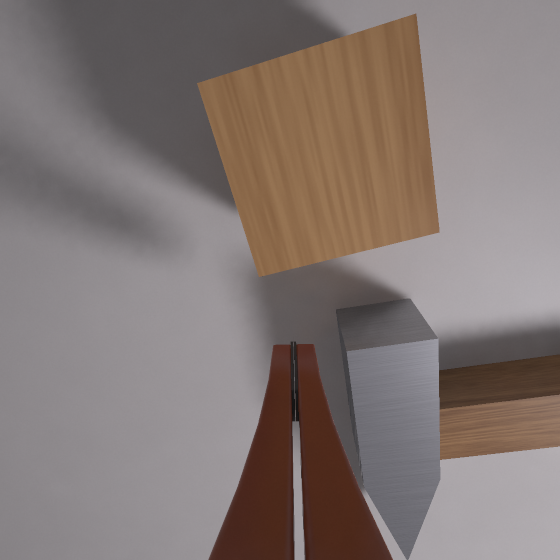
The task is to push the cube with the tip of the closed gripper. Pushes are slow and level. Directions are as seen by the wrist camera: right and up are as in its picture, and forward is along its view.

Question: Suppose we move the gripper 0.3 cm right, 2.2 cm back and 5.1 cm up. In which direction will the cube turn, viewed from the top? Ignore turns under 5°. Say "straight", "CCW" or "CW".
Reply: CW

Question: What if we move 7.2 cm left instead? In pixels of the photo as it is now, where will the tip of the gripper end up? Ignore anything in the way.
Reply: (74, 355)
